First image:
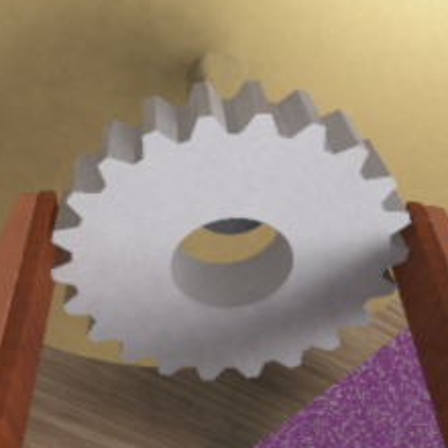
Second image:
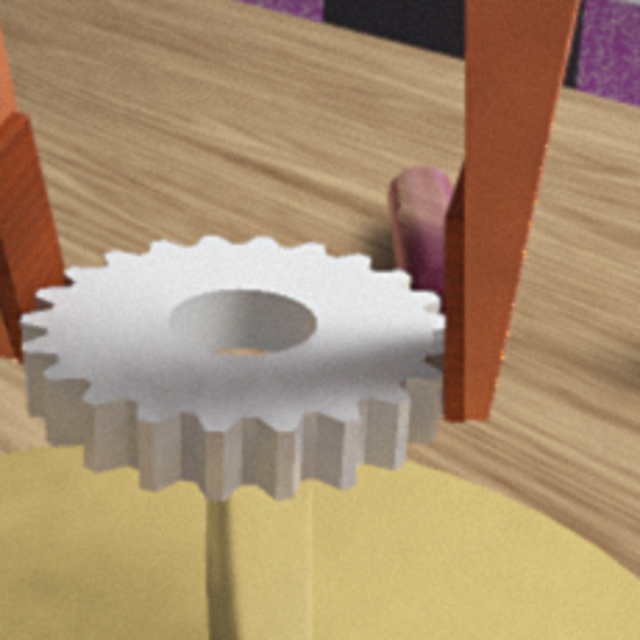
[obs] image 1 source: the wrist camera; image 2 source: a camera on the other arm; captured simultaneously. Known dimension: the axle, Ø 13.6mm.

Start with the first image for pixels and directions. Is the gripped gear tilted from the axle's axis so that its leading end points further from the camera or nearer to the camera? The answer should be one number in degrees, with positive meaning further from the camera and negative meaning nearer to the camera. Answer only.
-1
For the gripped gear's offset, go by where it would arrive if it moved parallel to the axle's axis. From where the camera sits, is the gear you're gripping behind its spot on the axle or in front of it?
Behind
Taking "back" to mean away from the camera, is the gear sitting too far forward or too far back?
too far back
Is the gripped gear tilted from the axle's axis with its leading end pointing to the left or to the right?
left
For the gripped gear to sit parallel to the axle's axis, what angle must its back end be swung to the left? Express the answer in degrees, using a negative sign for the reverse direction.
3
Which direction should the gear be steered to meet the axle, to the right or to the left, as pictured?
It should be steered to the right.
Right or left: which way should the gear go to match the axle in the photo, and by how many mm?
Right, 1 mm
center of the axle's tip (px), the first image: (231, 201)
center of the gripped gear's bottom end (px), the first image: (225, 221)
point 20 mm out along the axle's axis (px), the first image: (244, 314)
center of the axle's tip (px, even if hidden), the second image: (255, 396)
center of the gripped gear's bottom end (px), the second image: (242, 382)
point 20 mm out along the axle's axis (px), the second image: (252, 240)
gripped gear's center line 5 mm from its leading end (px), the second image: (243, 344)
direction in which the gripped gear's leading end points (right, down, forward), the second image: [-0.07, 0.88, 0.47]
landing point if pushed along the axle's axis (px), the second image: (242, 401)
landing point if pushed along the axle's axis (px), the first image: (224, 209)
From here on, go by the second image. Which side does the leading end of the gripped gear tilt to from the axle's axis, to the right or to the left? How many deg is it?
left, 2°
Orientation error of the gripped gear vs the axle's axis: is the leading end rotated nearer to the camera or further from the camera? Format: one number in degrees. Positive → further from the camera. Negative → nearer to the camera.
2
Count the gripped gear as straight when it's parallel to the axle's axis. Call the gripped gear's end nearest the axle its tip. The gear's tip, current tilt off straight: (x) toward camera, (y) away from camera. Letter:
y
